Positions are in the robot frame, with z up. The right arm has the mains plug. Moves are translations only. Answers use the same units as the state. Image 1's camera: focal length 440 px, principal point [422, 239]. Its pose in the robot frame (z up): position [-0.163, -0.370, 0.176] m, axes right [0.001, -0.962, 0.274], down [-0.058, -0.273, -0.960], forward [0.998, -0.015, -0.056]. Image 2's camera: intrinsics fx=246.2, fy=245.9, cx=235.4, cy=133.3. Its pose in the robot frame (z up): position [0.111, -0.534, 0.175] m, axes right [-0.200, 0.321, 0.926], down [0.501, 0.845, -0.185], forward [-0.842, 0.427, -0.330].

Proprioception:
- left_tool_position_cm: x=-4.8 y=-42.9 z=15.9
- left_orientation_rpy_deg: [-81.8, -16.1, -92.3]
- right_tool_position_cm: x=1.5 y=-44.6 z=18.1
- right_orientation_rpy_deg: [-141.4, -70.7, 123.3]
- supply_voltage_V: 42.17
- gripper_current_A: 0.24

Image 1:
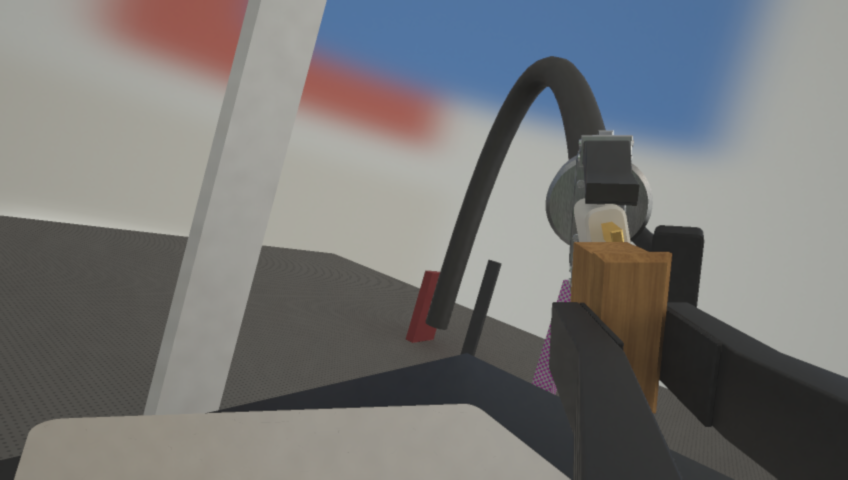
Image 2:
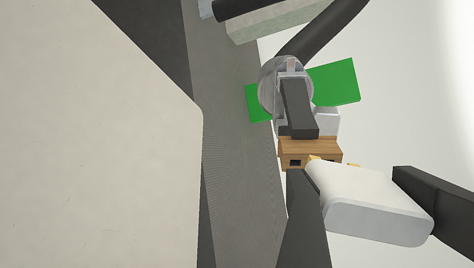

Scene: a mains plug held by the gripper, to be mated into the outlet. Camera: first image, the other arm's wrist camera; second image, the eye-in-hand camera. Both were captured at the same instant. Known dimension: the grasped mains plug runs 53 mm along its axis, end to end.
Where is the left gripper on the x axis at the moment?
-4.8

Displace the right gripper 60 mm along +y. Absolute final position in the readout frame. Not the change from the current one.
x=1.5 y=-38.6 z=18.1

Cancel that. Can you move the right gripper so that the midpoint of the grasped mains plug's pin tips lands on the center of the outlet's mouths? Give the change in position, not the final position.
x=-2.3 y=1.5 z=-1.3
